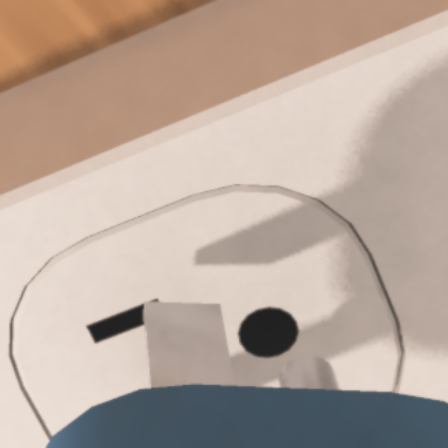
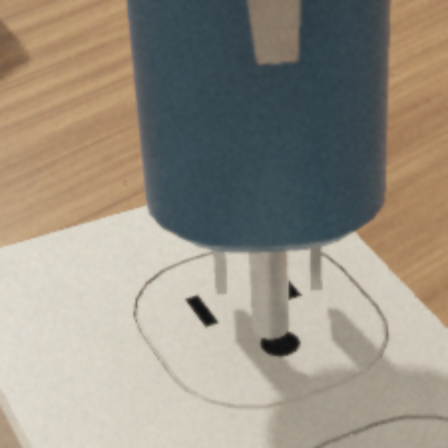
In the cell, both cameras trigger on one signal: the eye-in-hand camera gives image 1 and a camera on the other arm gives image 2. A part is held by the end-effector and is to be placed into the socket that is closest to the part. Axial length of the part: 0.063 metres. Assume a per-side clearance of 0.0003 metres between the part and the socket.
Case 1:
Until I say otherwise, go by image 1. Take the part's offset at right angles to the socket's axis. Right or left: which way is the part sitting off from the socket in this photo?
right
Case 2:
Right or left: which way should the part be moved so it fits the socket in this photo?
left
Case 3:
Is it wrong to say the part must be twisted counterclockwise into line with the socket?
No
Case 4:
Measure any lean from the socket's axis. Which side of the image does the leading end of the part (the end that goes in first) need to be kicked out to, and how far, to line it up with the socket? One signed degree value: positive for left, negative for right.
3°
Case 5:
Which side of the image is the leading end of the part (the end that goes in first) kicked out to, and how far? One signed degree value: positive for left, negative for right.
-3°
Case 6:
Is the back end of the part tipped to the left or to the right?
left
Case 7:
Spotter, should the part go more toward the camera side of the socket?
No
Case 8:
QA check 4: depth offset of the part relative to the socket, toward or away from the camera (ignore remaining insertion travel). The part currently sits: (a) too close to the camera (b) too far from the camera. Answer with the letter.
a
